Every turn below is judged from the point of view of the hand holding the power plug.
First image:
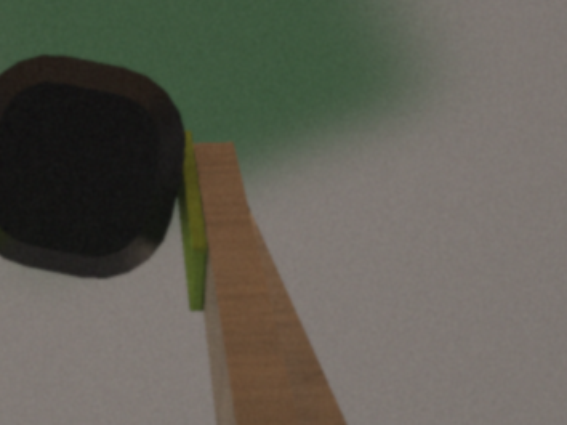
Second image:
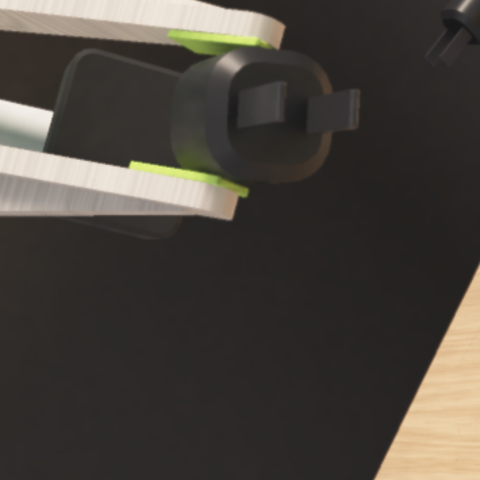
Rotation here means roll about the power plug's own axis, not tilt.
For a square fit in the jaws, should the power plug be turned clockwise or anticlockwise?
anticlockwise
